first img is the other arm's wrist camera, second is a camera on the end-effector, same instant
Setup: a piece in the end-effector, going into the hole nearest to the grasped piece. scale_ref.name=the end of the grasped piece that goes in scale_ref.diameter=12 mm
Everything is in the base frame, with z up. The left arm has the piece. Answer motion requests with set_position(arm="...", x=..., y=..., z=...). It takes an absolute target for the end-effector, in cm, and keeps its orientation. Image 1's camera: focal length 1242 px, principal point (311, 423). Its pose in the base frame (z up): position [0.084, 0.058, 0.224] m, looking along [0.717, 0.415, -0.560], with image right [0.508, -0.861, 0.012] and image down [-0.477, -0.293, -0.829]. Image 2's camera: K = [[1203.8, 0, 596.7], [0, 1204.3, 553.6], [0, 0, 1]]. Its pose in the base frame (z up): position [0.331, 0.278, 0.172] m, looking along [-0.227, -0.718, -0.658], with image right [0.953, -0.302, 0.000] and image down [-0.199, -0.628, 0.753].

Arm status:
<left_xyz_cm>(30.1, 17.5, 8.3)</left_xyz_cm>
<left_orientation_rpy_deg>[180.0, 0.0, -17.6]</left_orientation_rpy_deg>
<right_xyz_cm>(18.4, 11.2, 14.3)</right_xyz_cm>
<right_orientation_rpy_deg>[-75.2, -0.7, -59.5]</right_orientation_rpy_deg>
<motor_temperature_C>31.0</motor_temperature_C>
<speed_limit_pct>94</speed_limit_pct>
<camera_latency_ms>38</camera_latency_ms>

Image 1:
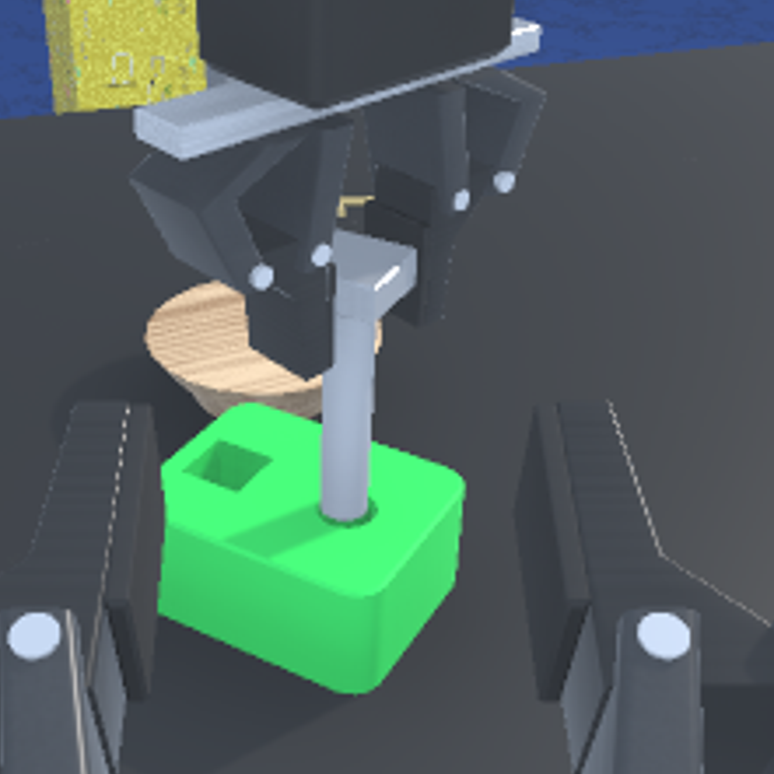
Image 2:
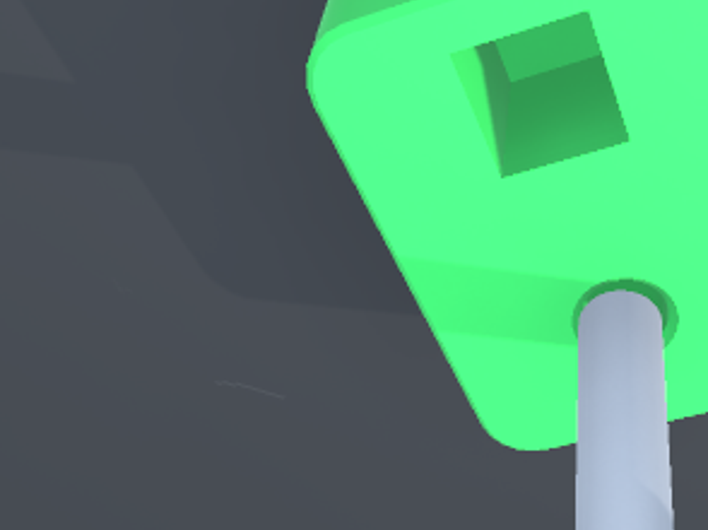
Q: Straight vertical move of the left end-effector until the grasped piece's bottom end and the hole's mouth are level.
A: set_position(arm="left", x=30.1, y=17.5, z=8.3)
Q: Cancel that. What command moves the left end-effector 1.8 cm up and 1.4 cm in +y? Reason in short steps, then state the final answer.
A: Now at (30.1, 17.5, 8.3)
Move by (0.0, 1.4, 1.8)
x: 30.1 + 0.0 = 30.1
y: 17.5 + 1.4 = 18.9
z: 8.3 + 1.8 = 10.1
=> set_position(arm="left", x=30.1, y=18.9, z=10.1)
